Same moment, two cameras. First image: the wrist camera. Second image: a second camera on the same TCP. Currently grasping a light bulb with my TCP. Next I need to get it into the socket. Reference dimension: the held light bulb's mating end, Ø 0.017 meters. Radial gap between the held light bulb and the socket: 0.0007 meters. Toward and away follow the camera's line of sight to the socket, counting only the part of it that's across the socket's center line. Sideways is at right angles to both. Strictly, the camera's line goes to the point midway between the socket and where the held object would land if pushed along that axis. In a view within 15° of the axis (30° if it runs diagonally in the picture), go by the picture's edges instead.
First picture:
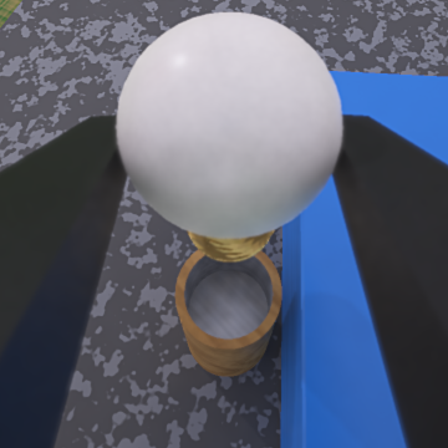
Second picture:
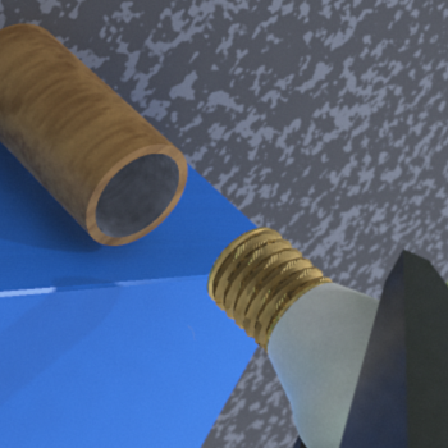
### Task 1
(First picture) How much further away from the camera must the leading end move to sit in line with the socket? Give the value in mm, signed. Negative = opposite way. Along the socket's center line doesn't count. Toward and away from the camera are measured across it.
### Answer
-8.0
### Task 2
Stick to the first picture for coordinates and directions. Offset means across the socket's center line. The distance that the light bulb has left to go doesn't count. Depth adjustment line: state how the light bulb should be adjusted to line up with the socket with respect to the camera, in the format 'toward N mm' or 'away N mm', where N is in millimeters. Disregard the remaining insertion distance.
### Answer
toward 8.0 mm
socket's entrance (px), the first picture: (228, 291)
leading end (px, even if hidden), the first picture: (230, 219)
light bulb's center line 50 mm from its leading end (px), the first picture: (230, 63)
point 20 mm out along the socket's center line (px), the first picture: (229, 264)
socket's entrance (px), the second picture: (138, 196)
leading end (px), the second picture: (241, 263)
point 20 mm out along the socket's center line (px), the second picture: (206, 262)
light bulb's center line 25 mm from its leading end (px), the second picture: (337, 352)
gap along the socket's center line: 21.3 mm
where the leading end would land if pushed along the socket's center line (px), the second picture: (169, 195)
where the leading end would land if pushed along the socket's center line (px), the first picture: (229, 253)
